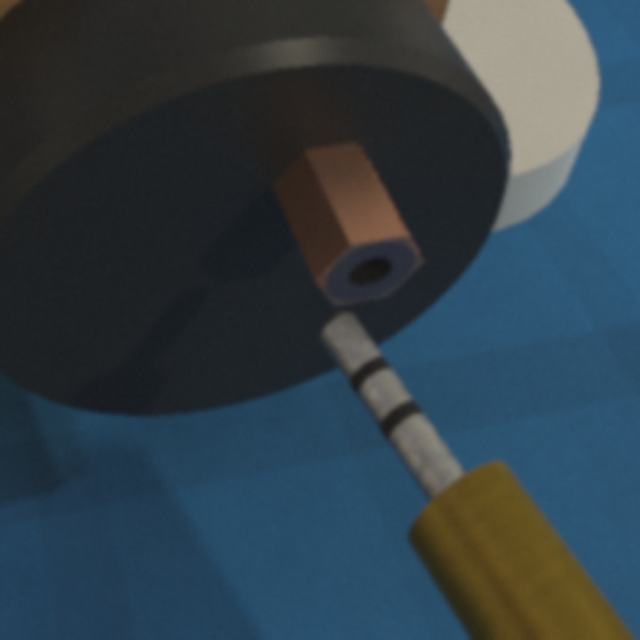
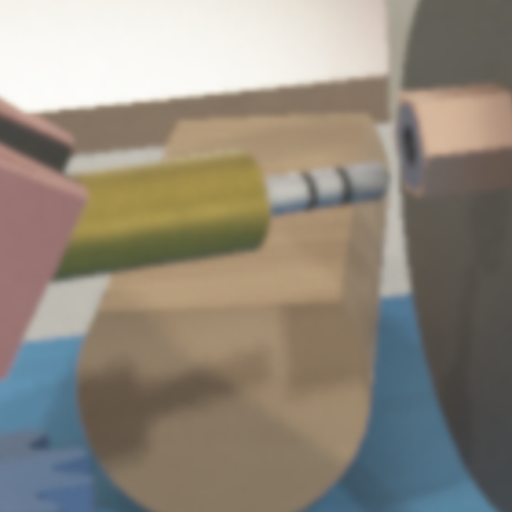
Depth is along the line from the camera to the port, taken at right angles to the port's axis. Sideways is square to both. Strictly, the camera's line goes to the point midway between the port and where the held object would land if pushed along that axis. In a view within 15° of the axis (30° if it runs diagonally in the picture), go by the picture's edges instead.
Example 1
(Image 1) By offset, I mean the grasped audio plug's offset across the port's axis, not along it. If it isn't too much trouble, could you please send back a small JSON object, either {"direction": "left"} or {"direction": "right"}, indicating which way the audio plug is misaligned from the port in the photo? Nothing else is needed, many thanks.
{"direction": "left"}
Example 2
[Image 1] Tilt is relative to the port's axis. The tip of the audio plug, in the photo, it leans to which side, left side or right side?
left
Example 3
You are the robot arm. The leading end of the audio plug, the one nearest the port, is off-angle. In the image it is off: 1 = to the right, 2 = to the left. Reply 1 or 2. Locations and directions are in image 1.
2
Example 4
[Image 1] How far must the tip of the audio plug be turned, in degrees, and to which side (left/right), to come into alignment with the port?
12 degrees, right
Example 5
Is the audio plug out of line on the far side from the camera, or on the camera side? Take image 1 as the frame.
On the far side from the camera, 2 mm.
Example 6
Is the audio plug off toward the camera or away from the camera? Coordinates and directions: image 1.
away from the camera
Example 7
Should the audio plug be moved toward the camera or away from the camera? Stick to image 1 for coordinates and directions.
toward the camera
